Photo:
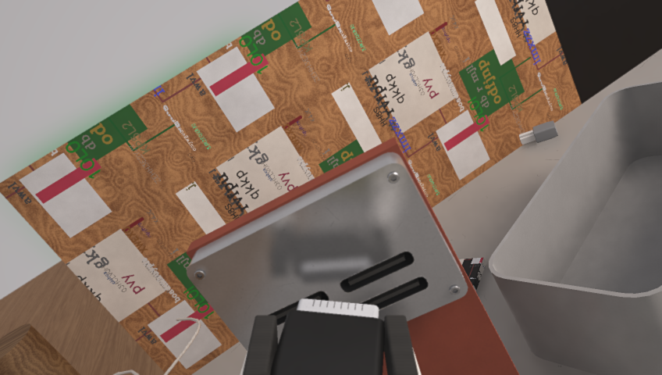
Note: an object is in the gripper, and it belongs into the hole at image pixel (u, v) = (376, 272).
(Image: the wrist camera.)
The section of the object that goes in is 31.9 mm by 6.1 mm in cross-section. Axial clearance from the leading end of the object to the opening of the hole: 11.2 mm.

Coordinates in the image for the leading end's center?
(338, 307)
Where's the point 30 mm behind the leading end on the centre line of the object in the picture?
(327, 368)
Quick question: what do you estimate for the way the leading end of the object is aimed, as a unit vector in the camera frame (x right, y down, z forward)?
[0.14, -0.48, 0.87]
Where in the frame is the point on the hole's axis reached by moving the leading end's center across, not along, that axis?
(379, 288)
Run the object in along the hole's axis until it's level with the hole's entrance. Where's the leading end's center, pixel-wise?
(338, 290)
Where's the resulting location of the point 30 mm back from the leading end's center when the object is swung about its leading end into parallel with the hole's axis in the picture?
(339, 362)
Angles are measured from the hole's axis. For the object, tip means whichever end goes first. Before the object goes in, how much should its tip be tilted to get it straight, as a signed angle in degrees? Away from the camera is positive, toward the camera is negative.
+5°
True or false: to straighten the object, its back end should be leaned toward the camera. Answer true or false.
true
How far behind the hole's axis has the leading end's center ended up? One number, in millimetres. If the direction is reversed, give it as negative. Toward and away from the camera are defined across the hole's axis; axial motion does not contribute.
7.5
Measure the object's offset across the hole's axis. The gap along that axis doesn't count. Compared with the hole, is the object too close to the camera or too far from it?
Too far
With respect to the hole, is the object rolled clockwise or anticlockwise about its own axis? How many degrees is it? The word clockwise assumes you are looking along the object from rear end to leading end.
clockwise, 29 degrees
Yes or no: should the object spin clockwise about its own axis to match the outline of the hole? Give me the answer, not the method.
no
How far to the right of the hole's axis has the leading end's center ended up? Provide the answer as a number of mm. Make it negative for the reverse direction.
-16.6
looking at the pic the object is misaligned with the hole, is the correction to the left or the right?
to the right
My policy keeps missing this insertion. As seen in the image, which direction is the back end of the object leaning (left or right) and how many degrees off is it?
Left, 8 degrees
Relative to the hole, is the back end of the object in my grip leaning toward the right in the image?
No
